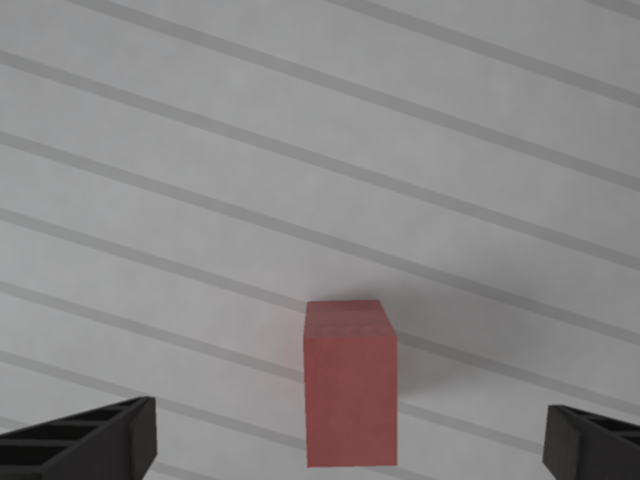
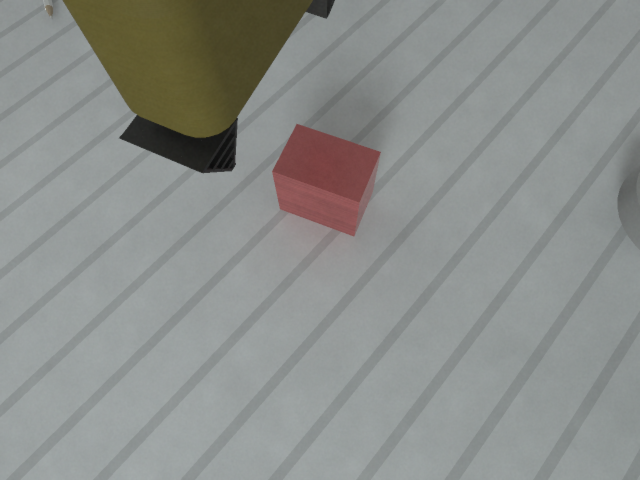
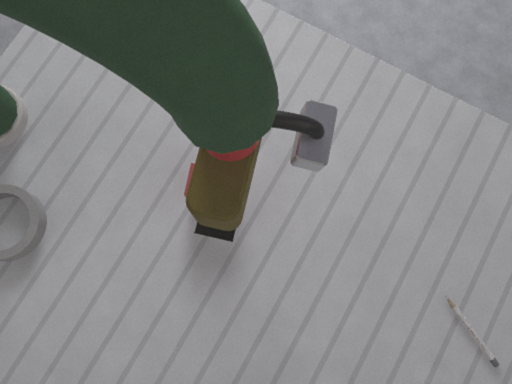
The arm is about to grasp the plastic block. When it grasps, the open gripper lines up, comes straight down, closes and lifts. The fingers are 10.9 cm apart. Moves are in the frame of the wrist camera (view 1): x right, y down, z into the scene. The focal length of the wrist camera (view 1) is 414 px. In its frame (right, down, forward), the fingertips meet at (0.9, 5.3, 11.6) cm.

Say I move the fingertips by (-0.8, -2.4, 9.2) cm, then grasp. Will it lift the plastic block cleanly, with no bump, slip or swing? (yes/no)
no

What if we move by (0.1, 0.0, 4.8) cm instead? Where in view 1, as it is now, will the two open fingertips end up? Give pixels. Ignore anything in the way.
(206, 371) and (481, 377)

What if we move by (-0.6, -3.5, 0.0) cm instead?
(135, 300) and (522, 308)

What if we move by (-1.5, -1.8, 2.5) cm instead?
(141, 339) and (459, 345)

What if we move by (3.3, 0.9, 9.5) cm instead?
(295, 359) and (508, 363)

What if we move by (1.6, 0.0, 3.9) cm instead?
(240, 379) and (531, 385)

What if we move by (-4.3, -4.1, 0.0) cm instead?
(3, 279) and (390, 287)

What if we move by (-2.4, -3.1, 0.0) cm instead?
(71, 314) and (459, 322)

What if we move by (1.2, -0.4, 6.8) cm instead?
(245, 349) and (489, 354)
